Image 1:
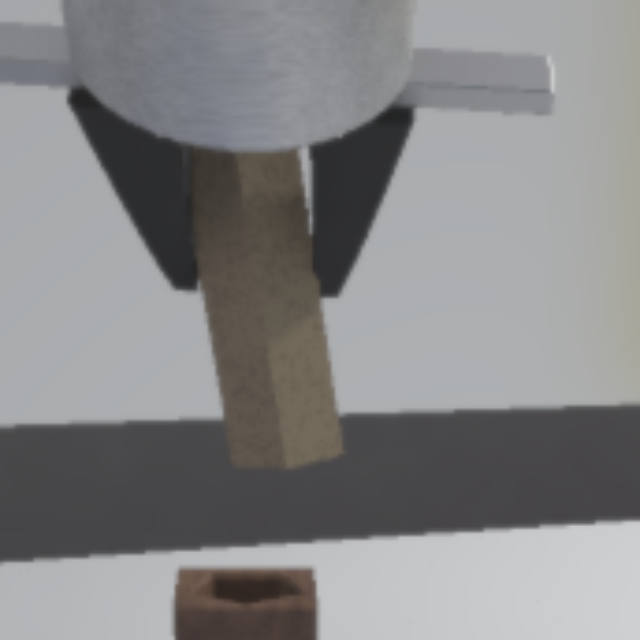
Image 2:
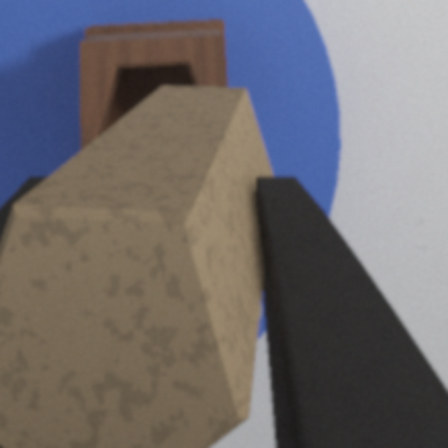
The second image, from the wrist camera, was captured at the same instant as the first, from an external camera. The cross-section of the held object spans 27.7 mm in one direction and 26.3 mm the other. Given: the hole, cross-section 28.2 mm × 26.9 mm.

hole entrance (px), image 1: (246, 586)
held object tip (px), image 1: (289, 458)
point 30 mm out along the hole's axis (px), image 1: (243, 470)
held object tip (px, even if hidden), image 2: (204, 147)
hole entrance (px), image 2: (153, 117)
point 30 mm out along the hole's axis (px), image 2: (147, 143)
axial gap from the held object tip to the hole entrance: 3.34 cm
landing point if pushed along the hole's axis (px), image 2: (200, 118)
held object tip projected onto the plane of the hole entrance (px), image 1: (291, 588)
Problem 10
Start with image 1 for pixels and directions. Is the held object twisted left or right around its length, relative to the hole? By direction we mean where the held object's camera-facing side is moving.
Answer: left
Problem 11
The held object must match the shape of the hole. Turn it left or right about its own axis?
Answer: right
